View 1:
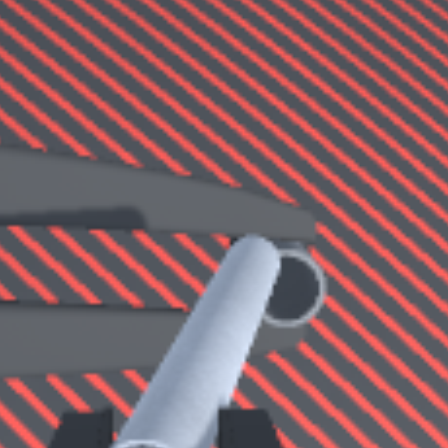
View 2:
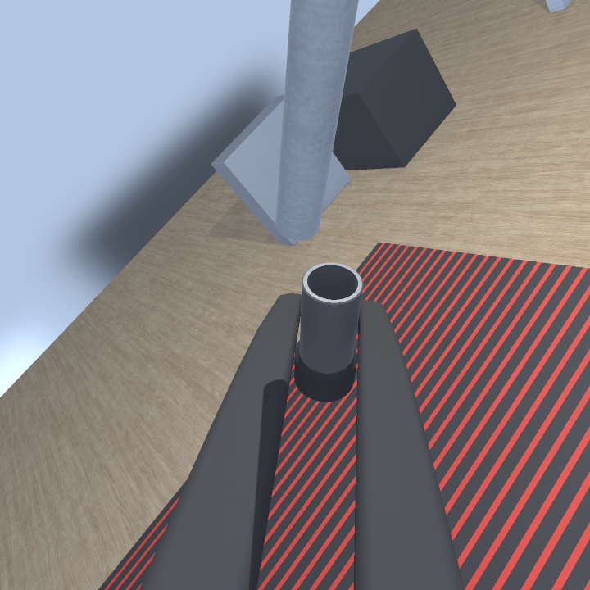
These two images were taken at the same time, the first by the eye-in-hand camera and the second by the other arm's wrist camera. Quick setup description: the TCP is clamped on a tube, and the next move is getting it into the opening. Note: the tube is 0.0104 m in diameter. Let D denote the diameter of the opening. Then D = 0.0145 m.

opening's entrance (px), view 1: [286, 288]
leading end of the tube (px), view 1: [253, 262]
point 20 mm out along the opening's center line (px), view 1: [297, 307]
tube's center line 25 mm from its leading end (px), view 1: [237, 295]
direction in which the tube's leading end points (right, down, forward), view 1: [0.26, -0.38, 0.89]
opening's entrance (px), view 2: [332, 281]
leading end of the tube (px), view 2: [297, 223]
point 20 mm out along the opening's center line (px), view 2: [337, 224]
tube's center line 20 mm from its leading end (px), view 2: [305, 157]
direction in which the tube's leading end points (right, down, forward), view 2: [-0.08, 0.57, 0.82]
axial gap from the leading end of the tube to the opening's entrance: 27.1 mm
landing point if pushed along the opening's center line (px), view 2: [295, 305]
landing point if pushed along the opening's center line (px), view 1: [242, 241]
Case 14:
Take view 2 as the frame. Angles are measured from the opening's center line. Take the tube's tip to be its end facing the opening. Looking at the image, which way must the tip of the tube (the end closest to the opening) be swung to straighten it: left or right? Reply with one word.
right
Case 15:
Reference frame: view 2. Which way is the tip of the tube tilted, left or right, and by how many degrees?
Left, 4 degrees
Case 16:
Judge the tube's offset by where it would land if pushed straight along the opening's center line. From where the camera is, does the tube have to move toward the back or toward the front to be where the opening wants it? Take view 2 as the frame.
back
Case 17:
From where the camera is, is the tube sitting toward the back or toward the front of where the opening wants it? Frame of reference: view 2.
front
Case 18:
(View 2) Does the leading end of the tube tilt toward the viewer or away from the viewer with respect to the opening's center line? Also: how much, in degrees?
11 degrees away
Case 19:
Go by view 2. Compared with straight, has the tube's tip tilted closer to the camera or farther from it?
Farther from the camera.
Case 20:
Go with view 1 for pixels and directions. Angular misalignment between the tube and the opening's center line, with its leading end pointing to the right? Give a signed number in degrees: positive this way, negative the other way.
11
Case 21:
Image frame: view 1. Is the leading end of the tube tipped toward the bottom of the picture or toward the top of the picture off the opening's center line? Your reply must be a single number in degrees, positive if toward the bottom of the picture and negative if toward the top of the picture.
-4
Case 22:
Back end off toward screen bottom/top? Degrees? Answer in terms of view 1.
Toward screen bottom, 4°
